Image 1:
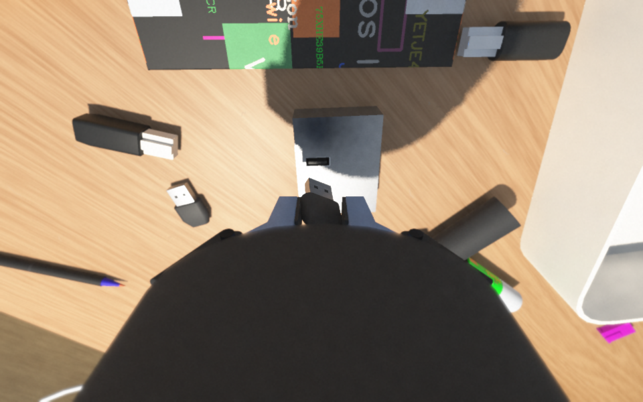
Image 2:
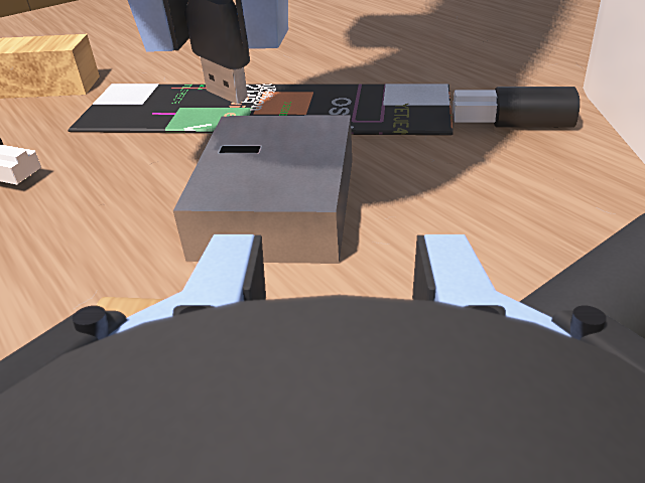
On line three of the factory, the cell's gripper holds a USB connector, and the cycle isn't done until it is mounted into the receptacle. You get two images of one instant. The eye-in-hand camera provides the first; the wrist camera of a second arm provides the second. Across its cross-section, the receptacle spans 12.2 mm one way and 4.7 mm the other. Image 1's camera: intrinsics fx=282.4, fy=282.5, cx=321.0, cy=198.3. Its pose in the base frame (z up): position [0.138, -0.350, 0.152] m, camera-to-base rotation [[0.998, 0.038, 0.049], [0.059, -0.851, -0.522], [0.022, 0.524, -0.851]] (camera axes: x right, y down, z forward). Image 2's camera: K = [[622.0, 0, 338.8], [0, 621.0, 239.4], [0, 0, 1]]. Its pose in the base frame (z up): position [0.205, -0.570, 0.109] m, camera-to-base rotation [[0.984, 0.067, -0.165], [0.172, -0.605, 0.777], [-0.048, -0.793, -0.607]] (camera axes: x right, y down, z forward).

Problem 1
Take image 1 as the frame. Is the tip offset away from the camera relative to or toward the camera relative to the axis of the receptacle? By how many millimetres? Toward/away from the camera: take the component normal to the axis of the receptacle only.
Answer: away, 2.8 mm
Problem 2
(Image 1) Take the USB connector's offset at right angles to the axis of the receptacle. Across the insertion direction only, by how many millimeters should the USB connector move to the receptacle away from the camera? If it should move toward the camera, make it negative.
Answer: -2.8 mm
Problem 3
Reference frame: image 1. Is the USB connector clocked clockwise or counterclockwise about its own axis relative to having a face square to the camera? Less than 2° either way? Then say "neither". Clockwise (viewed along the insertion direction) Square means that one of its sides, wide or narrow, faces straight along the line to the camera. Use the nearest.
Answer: clockwise
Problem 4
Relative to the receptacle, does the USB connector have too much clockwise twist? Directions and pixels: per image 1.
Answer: Yes.
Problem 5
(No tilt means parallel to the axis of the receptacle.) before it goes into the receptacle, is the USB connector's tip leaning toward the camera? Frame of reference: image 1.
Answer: yes
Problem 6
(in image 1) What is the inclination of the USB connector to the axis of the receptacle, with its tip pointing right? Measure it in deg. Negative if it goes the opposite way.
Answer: -4
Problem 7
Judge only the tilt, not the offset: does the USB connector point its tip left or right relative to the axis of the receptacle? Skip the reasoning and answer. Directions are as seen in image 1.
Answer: left
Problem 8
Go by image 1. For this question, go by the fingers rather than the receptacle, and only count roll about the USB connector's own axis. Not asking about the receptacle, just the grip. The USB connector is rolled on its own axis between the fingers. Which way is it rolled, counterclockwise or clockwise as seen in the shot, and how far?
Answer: Clockwise, 29°
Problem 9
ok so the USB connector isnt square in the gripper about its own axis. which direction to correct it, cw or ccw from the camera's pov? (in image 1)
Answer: ccw
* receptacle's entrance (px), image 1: (317, 161)
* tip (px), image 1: (317, 184)
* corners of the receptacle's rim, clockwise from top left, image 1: (305, 158), (329, 157), (329, 165), (306, 166)
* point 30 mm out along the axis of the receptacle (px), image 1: (318, 190)
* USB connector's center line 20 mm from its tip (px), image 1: (321, 215)
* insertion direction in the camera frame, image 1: [-0.02, -0.52, 0.85]
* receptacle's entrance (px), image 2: (239, 149)
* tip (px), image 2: (227, 94)
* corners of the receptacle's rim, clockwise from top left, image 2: (222, 145), (261, 145), (258, 153), (218, 153)
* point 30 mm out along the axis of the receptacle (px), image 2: (224, 54)
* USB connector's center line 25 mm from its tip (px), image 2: (213, 10)
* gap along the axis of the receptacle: 19.4 mm
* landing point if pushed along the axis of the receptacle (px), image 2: (237, 154)
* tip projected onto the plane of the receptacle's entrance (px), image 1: (317, 166)
